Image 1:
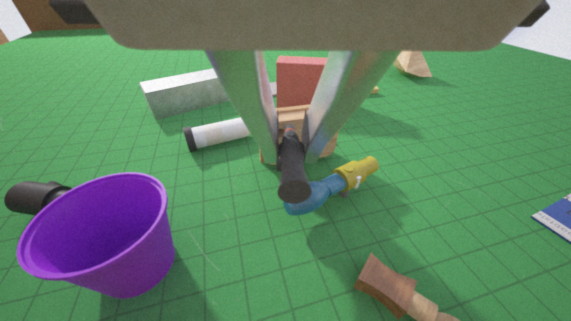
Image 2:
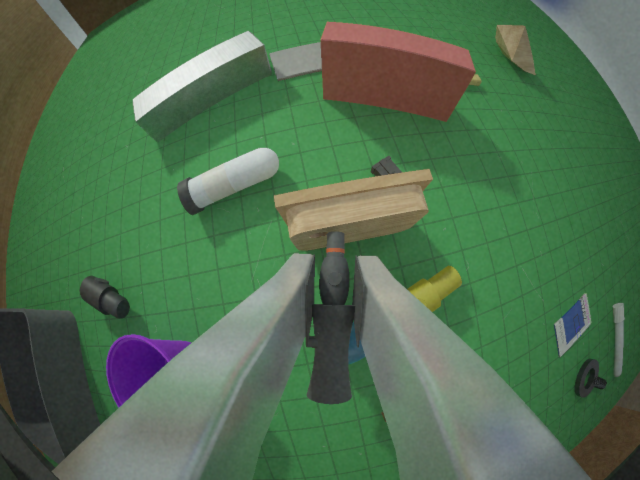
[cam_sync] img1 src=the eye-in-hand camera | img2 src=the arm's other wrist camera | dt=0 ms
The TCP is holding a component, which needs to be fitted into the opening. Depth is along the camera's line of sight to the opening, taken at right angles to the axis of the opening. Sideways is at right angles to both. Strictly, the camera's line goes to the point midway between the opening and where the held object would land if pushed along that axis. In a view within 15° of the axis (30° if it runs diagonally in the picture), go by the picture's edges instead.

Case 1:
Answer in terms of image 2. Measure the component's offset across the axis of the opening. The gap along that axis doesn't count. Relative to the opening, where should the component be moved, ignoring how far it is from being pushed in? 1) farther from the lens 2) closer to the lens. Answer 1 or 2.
1
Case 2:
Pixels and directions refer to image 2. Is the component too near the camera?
Yes
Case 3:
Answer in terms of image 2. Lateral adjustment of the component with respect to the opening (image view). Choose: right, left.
Left
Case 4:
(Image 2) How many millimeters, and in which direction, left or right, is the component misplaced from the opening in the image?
7 mm, right
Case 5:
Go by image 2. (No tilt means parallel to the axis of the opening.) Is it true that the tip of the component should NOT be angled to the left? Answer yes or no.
no
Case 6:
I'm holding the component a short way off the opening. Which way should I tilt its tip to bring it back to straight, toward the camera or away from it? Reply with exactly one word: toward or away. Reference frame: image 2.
toward
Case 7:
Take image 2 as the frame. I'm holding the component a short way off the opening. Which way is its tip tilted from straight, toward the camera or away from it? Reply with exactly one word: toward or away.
away
